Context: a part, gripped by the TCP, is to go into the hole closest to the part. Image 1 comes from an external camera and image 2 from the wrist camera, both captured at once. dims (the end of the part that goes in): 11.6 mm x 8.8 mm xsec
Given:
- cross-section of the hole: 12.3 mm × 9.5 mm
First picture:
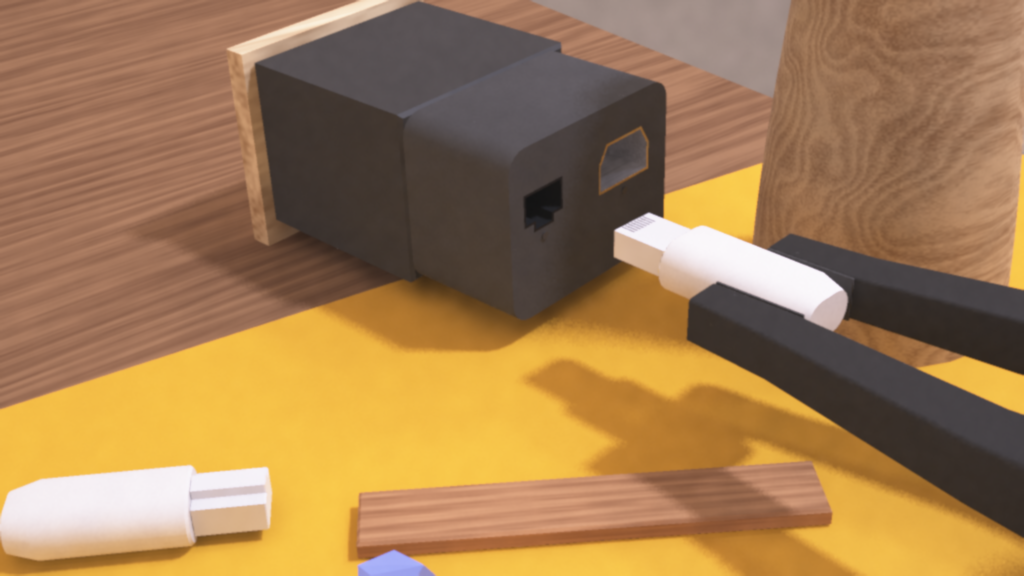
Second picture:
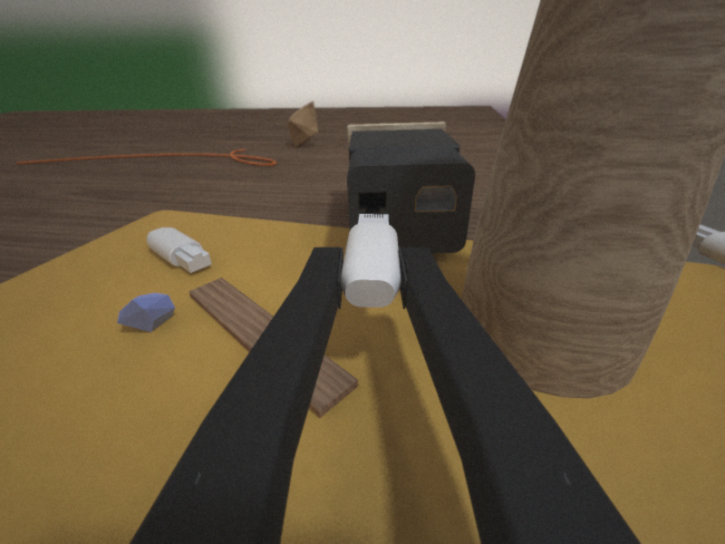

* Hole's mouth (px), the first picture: (543, 202)
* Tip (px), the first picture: (630, 234)
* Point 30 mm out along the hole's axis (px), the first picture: (645, 241)
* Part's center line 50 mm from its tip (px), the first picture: (821, 313)
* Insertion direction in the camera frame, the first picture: [-0.74, -0.33, 0.59]
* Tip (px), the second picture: (373, 221)
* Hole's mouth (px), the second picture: (372, 200)
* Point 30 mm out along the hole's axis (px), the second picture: (373, 226)
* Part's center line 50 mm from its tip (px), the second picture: (370, 290)
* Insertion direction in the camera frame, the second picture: [0.01, -0.52, 0.85]
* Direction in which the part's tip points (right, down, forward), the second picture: [0.05, -0.52, 0.85]
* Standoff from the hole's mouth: 26 mm
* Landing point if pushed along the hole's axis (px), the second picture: (372, 200)
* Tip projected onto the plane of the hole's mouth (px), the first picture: (543, 201)
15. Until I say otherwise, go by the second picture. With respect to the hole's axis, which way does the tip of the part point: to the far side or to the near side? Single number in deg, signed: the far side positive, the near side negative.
0
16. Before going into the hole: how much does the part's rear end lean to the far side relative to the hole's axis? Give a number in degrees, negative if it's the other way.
0
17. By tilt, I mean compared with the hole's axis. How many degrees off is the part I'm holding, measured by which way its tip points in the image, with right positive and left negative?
2°
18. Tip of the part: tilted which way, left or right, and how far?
2° to the right
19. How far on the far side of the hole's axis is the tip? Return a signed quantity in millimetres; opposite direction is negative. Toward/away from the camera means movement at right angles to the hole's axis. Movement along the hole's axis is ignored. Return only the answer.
0
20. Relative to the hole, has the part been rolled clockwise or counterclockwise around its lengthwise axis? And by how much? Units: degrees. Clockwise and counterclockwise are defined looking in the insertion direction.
Clockwise, 2°
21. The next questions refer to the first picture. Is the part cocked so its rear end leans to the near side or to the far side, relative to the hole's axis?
Near side
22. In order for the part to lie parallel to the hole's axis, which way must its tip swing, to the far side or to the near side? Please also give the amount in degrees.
Near side, 2°
